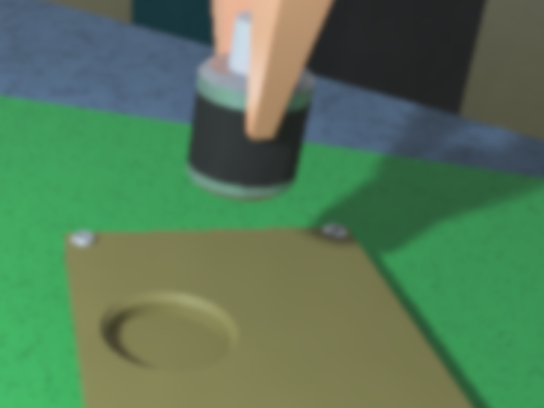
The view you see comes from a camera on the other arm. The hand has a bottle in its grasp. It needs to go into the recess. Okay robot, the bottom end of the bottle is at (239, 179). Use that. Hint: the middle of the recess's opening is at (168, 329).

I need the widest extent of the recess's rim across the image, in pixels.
124 px
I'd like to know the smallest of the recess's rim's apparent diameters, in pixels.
69 px
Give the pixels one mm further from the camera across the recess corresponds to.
2.1
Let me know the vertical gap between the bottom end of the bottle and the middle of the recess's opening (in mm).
38 mm
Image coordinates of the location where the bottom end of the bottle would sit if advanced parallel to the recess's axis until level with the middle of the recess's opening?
(225, 303)
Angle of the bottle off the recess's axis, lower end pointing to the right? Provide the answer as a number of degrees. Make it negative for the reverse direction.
-2.6
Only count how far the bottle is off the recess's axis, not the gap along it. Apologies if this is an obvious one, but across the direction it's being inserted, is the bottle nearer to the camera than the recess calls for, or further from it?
further
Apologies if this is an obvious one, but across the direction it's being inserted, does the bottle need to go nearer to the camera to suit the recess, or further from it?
nearer
